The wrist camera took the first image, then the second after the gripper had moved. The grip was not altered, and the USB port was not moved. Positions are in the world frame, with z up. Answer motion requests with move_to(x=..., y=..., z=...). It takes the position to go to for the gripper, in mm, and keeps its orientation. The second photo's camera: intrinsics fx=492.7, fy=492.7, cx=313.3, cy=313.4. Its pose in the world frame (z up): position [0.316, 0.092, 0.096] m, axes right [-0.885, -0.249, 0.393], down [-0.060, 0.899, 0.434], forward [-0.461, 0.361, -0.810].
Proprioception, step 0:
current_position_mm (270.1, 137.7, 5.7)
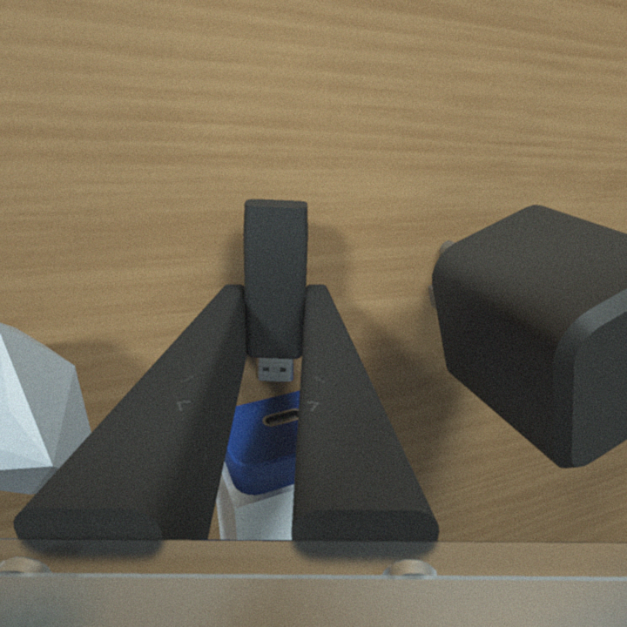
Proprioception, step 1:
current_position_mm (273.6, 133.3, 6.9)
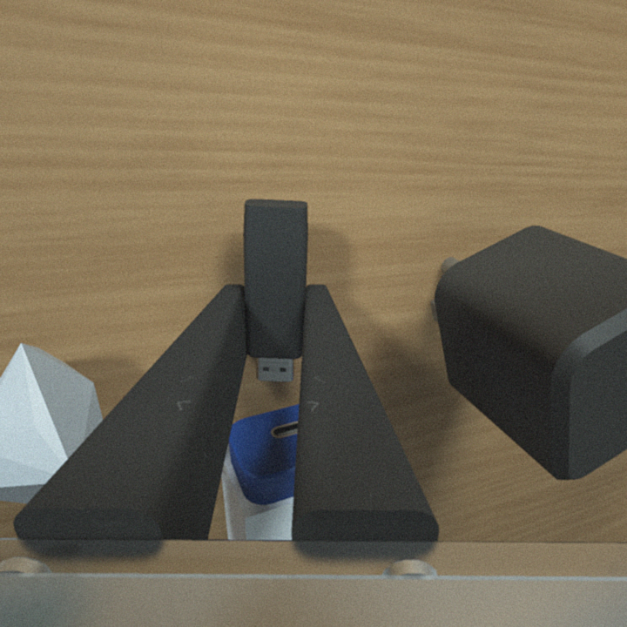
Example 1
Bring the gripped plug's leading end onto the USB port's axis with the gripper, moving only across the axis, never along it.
move_to(x=270.0, y=132.3, z=6.7)

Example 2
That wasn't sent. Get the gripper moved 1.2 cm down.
move_to(x=273.6, y=133.3, z=-5.1)
